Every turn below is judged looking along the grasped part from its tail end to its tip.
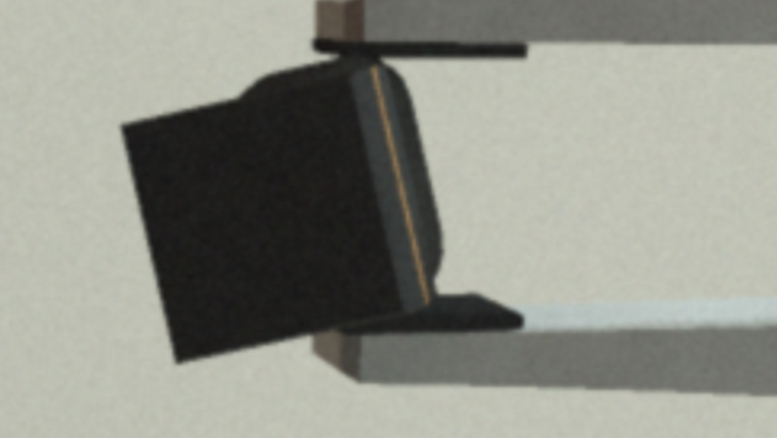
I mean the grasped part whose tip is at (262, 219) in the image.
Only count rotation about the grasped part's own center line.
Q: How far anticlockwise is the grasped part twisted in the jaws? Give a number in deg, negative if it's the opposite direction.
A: -14
